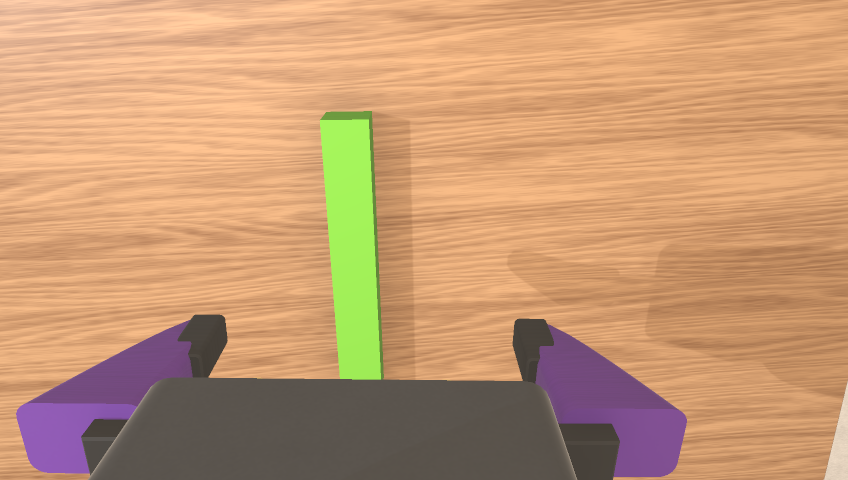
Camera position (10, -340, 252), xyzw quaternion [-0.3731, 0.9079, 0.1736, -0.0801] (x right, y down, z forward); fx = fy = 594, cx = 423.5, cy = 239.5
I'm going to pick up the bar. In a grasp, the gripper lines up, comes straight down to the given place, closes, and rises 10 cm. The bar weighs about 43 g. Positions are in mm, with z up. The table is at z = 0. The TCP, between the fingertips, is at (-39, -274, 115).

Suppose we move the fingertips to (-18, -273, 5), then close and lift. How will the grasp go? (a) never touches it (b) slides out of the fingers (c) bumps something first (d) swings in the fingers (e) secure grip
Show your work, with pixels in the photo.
Open fingertips: (261, 167) and (439, 170)
Their height above the table: 5 mm
Way in: clear.
The fingers overlap it by 14 mm from their tips.
Width at the pads: 18 mm
Once gripped, the pads press on it head-on.
Weight: about 43 g
Center of mass: (355, 264), 43 mm horizontally from the middle of where it's gripped
The pads can hold that.
Answer: e

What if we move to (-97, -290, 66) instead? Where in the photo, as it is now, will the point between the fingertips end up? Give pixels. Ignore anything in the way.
(528, 331)

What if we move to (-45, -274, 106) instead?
(389, 328)

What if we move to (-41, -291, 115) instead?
(423, 294)

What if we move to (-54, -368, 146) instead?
(774, 149)
